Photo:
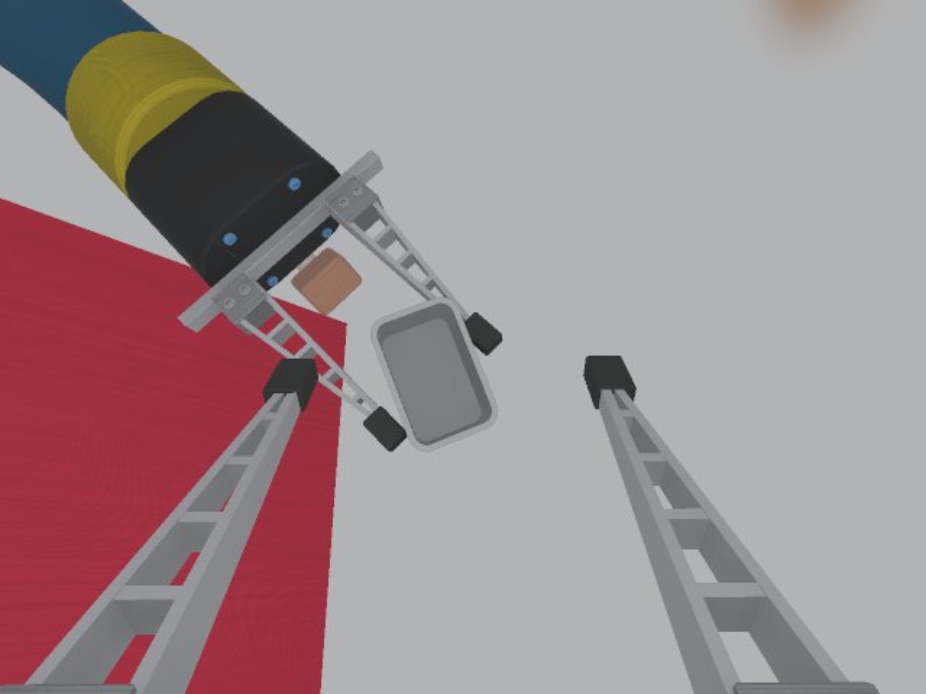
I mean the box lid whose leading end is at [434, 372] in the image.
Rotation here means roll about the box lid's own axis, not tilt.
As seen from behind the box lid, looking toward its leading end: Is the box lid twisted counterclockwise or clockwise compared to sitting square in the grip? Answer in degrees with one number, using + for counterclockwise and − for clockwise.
24
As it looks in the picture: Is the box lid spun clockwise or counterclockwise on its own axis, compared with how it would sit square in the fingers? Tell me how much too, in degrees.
Clockwise, 24°
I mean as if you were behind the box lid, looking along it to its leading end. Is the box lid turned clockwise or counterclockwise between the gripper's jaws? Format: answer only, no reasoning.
Counterclockwise
